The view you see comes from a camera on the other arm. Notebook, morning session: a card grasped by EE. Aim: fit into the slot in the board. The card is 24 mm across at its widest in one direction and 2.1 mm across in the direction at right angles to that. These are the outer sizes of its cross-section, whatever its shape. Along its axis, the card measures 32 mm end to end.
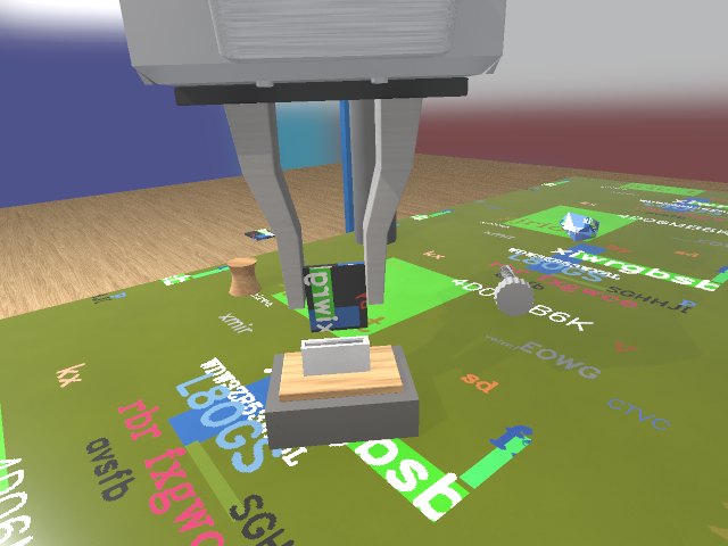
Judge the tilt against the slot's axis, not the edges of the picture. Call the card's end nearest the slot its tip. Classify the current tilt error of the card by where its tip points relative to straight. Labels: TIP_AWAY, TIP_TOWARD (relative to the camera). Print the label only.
TIP_AWAY

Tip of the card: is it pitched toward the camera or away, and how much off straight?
Away, 12.0°

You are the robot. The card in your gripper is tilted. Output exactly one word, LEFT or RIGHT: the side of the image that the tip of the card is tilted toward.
RIGHT

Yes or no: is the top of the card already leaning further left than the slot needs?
yes

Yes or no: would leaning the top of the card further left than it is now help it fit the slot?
no

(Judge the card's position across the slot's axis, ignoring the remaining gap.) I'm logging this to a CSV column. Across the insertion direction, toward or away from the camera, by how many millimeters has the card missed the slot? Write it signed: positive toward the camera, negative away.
3

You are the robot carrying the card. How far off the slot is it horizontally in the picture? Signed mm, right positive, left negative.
+2 mm
